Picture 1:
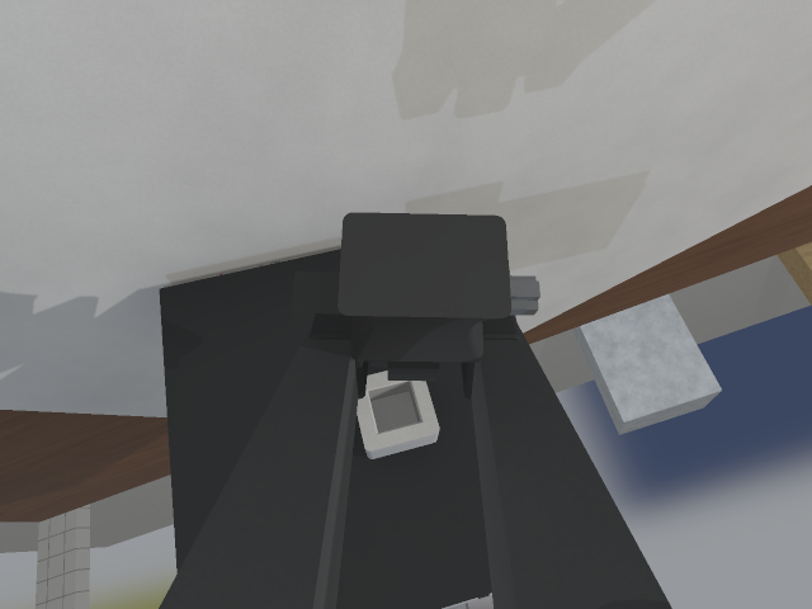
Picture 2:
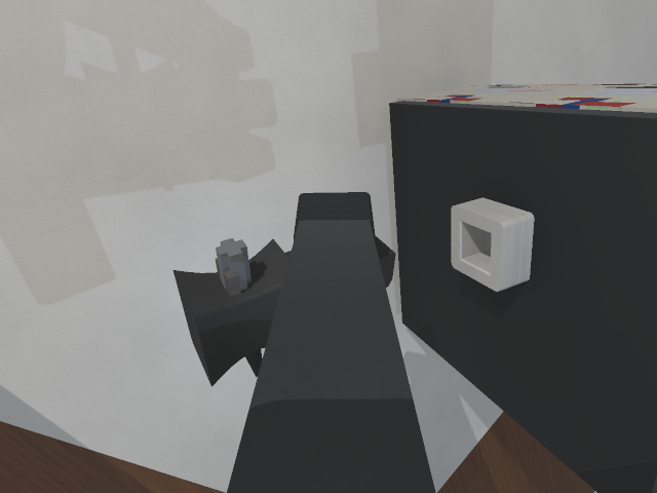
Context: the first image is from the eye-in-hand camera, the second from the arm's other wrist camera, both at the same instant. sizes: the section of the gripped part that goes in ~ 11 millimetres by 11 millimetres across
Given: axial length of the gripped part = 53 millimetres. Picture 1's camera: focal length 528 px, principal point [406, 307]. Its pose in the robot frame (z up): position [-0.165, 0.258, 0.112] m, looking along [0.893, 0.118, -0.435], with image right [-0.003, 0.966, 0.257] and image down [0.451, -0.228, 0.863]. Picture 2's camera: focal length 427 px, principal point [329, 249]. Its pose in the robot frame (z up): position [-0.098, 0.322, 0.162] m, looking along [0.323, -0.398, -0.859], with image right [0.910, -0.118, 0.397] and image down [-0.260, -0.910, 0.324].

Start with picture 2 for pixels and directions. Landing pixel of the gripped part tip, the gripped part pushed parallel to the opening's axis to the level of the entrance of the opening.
[472, 230]
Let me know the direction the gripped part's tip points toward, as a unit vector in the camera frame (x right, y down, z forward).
[0.86, -0.30, 0.41]
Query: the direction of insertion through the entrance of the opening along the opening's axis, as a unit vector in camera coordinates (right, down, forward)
[0.91, -0.26, 0.32]
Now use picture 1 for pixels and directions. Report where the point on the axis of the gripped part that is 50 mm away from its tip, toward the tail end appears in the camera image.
[423, 272]
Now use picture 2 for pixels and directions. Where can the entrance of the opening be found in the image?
[474, 247]
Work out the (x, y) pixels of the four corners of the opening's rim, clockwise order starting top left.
[460, 222], [490, 234], [488, 273], [460, 258]
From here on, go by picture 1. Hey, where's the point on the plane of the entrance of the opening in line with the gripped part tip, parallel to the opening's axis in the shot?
[410, 397]
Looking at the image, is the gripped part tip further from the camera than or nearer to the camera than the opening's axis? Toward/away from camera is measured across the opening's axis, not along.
further
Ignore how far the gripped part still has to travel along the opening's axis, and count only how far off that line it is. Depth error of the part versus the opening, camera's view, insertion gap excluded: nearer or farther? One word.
farther
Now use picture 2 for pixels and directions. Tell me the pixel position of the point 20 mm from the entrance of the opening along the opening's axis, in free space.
[418, 265]
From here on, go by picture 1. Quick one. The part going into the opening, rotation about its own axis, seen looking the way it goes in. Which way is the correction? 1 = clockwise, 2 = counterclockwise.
2
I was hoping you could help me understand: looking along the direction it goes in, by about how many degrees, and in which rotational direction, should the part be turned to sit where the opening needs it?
15° counterclockwise
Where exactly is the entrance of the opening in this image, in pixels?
[394, 405]
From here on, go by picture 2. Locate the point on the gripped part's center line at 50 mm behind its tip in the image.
[206, 324]
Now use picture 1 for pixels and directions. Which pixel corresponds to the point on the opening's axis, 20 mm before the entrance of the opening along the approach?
[392, 383]
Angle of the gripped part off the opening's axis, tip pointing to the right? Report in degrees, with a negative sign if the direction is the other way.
-1
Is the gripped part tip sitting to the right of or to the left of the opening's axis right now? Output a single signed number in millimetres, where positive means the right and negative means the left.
4.8
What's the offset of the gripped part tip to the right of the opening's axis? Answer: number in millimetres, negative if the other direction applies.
4.8
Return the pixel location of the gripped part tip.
[411, 359]
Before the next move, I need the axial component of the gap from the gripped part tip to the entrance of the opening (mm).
30.3 mm
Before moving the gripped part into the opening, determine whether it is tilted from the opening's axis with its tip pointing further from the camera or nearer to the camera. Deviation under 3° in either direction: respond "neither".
further
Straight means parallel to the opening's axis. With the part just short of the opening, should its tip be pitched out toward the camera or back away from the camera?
Out toward the camera
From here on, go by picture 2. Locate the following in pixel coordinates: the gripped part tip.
[384, 257]
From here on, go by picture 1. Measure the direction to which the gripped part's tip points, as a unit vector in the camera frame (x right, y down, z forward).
[-0.03, 0.35, 0.93]
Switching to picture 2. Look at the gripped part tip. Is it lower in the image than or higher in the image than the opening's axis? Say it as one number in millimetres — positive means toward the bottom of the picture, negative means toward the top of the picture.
-5.0
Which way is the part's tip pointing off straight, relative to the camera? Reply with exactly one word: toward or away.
away
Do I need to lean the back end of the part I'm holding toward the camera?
No.
